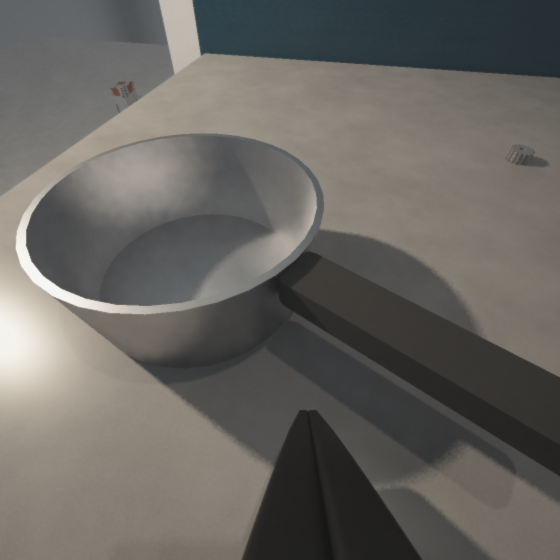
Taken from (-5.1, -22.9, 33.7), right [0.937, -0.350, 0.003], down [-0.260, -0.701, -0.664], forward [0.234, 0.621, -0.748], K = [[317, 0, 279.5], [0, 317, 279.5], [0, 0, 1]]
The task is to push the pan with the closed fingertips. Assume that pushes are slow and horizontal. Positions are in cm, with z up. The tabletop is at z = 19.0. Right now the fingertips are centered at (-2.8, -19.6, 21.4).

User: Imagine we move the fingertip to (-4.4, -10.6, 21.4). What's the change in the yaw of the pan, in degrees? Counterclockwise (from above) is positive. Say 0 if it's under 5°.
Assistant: 0

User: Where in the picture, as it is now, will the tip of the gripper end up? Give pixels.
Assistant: (211, 267)

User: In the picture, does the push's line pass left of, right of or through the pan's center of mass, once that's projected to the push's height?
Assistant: Through it

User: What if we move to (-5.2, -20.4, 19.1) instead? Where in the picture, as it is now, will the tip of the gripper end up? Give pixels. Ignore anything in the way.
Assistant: (253, 482)

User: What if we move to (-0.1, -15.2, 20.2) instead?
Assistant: (319, 324)

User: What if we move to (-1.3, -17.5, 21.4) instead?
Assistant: (318, 359)

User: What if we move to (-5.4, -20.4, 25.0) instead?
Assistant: (233, 441)

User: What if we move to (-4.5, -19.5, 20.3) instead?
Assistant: (262, 443)

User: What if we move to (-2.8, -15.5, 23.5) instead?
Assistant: (269, 303)
